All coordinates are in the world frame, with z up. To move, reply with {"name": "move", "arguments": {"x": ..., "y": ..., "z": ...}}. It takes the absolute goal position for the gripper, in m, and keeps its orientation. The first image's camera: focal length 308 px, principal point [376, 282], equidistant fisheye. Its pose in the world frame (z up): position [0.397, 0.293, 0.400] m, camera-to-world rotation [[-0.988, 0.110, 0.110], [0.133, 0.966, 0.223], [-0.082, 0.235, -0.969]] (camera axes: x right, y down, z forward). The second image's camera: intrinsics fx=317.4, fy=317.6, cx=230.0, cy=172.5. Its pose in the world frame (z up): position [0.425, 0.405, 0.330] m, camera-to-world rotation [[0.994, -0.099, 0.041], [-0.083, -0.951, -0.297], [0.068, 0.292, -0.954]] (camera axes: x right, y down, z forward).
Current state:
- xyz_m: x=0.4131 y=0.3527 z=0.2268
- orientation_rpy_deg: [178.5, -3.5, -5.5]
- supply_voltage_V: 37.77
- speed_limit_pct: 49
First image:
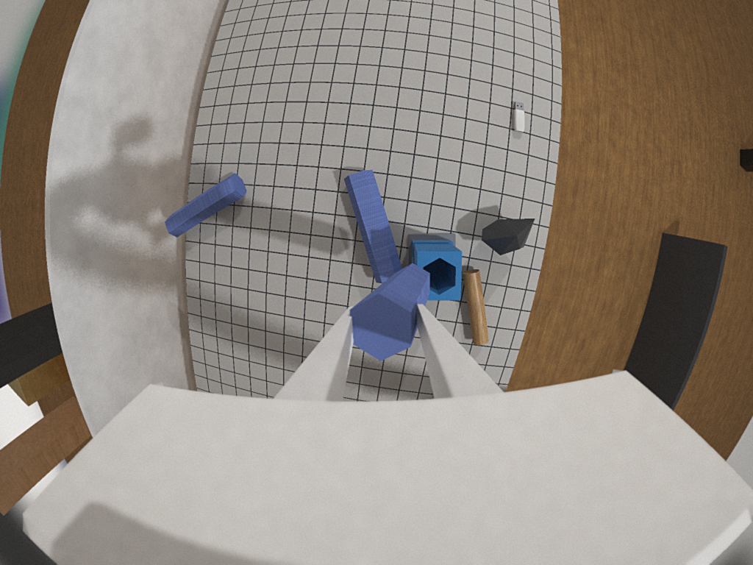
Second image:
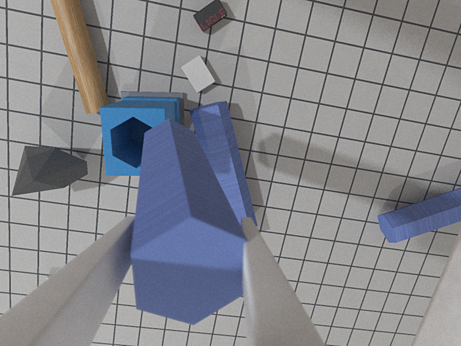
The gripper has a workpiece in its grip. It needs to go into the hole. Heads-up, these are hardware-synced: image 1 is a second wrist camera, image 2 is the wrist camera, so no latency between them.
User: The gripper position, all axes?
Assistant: x=0.4131 y=0.3527 z=0.2268

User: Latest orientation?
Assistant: [178.5, -3.5, -5.5]

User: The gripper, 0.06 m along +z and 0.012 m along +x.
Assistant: {"name": "move", "arguments": {"x": 0.4251, "y": 0.3527, "z": 0.2868}}
